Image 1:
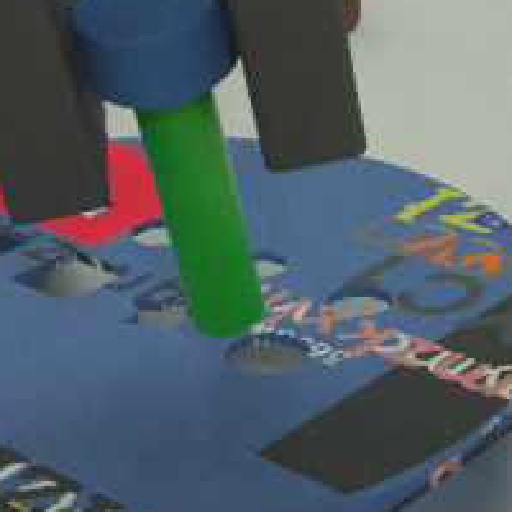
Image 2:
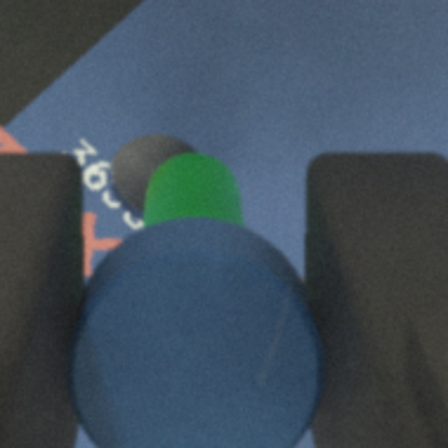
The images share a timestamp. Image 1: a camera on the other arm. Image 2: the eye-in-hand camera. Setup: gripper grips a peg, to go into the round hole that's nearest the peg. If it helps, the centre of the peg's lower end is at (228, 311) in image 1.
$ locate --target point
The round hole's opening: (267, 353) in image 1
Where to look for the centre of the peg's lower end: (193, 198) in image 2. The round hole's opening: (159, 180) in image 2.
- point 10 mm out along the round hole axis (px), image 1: (263, 280)
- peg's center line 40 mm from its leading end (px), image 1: (157, 37)
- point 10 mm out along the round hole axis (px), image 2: (141, 230)
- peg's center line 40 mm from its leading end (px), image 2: (195, 347)
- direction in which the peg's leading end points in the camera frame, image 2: [0.00, -0.25, 0.97]
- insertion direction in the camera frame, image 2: [0.15, -0.48, 0.86]
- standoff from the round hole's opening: 7.3 mm
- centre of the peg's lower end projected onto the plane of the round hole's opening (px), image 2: (204, 163)
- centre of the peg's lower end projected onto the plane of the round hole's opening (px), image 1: (231, 364)

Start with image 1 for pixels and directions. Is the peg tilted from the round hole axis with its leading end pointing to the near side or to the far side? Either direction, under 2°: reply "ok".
far side

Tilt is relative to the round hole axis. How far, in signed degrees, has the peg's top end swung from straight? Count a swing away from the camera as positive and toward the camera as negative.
-14.9°

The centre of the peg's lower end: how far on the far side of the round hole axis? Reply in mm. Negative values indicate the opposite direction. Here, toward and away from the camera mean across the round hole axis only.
-2.4

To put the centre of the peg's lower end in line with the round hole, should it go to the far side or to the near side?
far side

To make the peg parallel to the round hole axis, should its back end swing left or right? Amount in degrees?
right, 8.3°

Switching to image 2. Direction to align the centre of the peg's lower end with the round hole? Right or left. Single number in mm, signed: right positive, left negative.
-3.7

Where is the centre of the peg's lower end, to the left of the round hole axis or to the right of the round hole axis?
right

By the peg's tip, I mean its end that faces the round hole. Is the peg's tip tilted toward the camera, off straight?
No.

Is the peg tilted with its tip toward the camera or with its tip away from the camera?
It's tilted 16.6° with its tip away from the camera.
